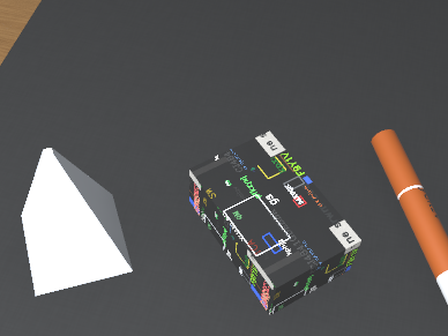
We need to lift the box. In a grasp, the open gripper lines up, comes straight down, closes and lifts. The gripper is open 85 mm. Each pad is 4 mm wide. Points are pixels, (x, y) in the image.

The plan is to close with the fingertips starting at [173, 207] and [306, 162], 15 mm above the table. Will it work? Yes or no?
Yes
